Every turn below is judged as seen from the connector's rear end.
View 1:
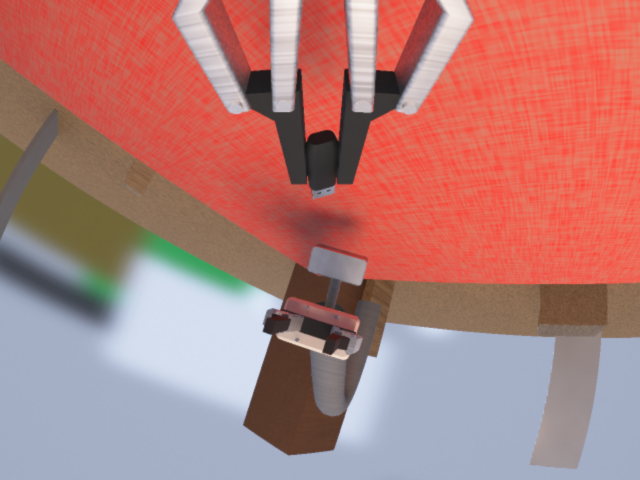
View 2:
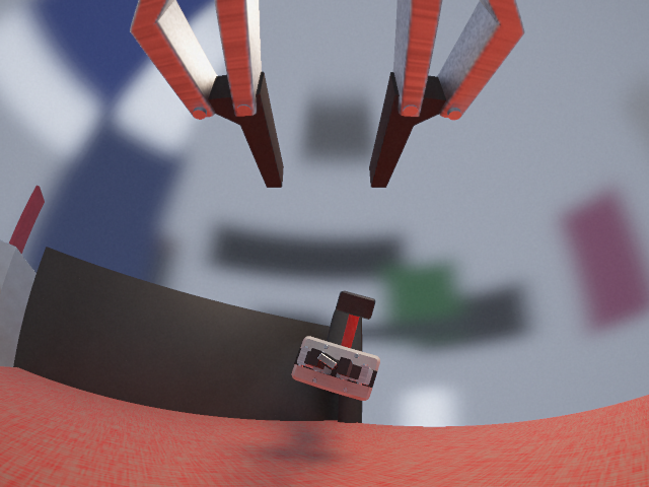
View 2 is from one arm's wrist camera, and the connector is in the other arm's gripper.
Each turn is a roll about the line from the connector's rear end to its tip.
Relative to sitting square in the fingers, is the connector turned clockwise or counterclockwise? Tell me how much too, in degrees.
17° counterclockwise
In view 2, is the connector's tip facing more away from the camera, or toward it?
Toward
